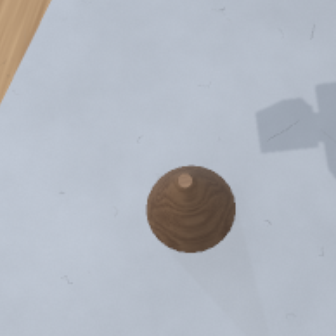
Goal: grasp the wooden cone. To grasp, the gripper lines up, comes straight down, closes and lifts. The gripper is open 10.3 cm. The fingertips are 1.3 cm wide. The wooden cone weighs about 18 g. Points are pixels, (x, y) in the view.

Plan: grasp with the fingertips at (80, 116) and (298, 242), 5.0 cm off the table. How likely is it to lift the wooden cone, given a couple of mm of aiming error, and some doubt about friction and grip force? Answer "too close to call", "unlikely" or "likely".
too close to call
